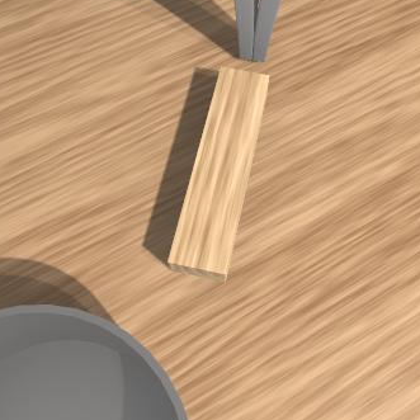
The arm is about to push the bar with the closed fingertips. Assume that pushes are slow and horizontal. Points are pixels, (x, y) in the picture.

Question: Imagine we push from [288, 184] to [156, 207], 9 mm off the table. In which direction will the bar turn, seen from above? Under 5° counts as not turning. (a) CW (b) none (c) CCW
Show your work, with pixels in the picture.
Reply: In the picture, it goes mostly left.
The center of mass is at [223, 168].
The push's line passes below the center of mass.
Pushing left, below the center of mass, turns it clockwise.
Answer: a
